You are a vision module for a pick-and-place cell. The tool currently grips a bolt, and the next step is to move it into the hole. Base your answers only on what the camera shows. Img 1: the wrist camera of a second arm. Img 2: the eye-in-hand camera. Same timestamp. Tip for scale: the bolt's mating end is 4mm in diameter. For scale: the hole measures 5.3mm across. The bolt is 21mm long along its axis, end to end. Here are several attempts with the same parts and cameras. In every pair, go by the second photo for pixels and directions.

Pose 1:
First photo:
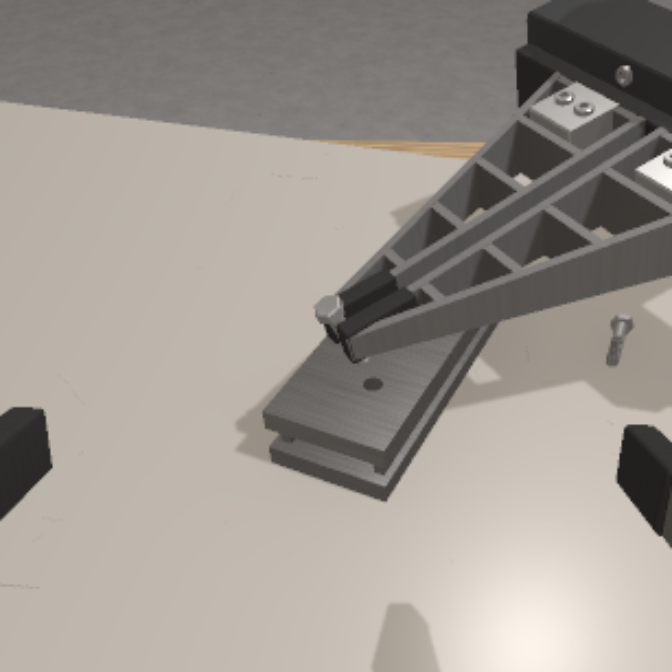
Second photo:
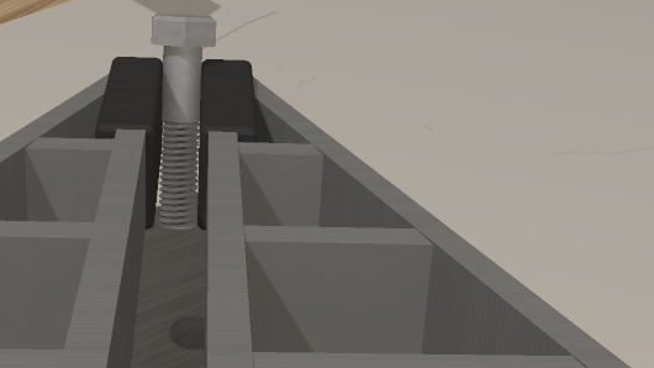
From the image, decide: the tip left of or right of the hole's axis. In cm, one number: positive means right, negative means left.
-0.20

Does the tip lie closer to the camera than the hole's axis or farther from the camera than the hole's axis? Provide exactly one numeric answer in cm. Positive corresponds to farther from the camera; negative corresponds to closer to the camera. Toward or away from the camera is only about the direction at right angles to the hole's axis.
0.35

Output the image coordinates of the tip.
(177, 226)

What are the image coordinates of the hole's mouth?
(194, 332)

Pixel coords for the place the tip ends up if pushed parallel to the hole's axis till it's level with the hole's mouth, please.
(175, 309)

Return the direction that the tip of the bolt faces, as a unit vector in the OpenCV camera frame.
[-0.05, 0.98, 0.18]

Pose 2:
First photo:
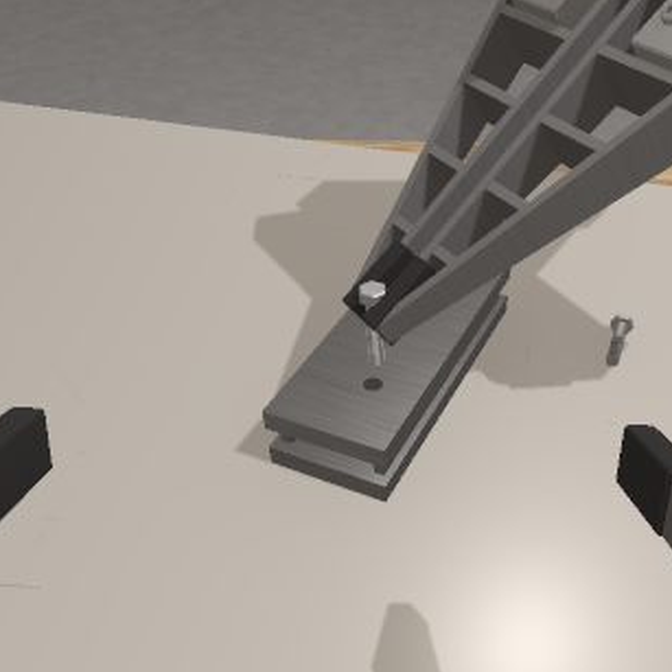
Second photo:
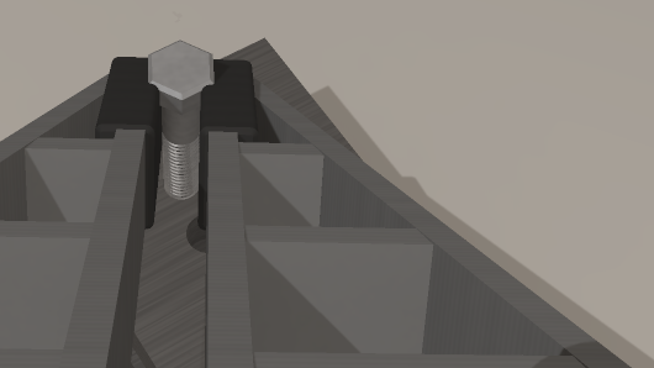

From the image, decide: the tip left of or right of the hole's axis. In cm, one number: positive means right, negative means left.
-0.29

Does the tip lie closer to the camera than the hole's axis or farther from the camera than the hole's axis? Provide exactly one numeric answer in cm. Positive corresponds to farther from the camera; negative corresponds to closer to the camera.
0.05

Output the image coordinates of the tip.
(181, 185)

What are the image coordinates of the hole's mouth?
(208, 233)

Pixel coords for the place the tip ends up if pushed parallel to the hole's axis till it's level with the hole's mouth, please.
(183, 230)

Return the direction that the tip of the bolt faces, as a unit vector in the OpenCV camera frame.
[-0.07, 0.54, 0.84]

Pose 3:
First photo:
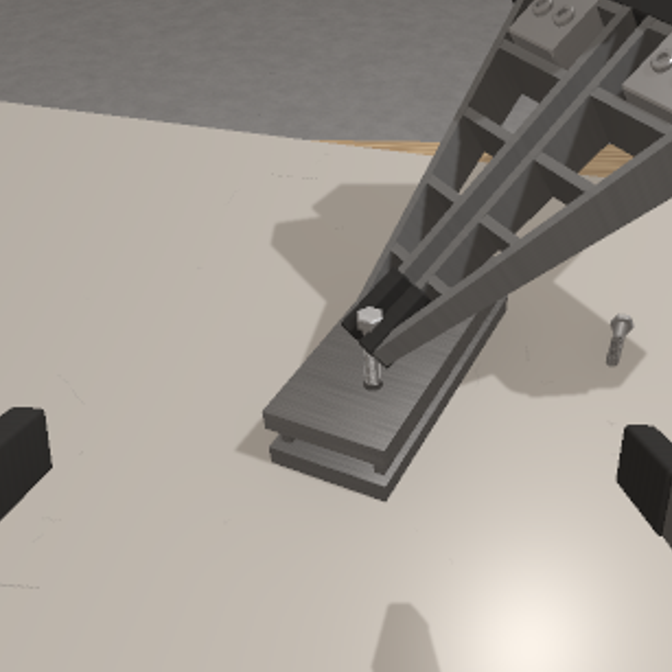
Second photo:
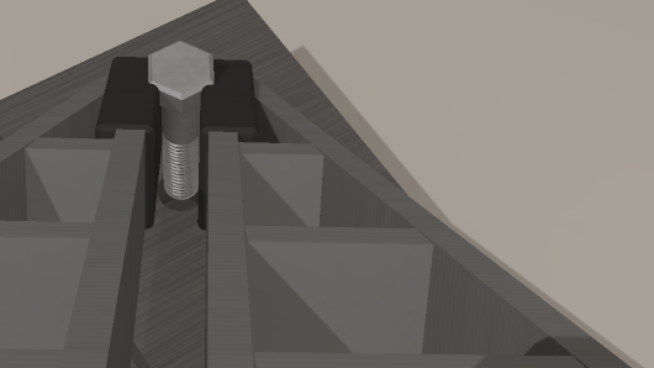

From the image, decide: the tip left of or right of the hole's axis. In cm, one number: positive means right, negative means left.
0.00

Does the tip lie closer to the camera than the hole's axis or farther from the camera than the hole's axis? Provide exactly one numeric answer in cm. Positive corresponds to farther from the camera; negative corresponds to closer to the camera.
0.00

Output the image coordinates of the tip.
(181, 185)

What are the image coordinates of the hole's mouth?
(181, 190)

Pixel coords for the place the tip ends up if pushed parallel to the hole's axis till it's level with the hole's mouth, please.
(181, 190)

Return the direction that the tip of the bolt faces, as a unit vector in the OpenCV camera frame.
[-0.07, 0.54, 0.84]

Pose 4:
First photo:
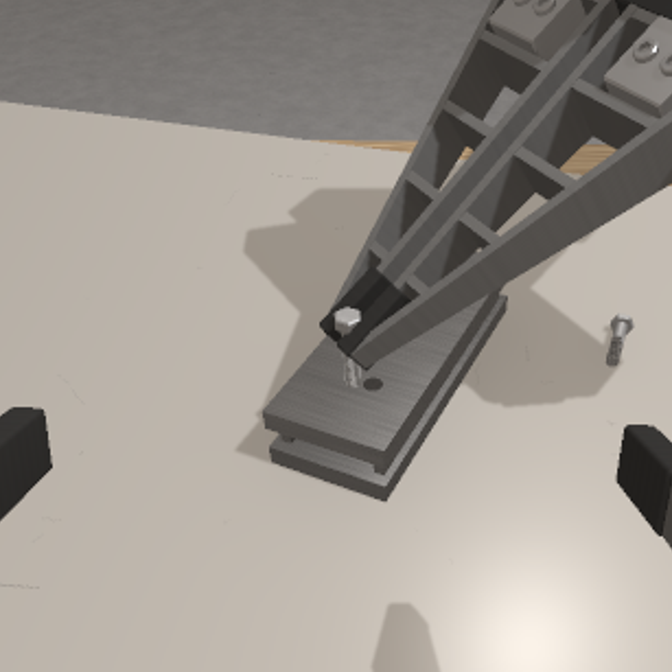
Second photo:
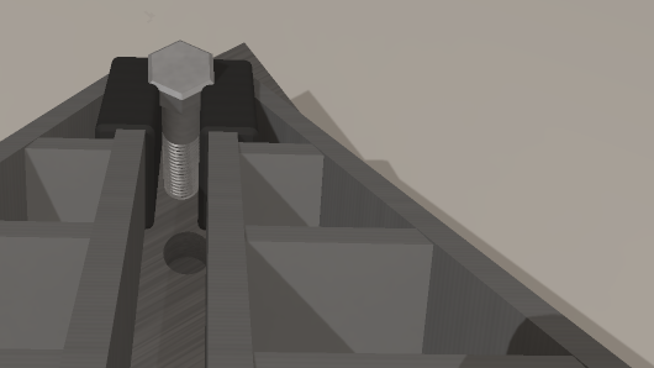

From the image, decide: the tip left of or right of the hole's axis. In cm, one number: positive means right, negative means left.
-0.07

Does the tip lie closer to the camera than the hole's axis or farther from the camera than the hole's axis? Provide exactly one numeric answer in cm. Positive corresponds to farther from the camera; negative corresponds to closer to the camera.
0.63

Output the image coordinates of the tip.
(181, 185)

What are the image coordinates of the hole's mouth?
(187, 252)

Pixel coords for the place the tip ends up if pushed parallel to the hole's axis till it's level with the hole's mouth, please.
(181, 203)

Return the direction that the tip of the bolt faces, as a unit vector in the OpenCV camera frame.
[-0.07, 0.54, 0.84]
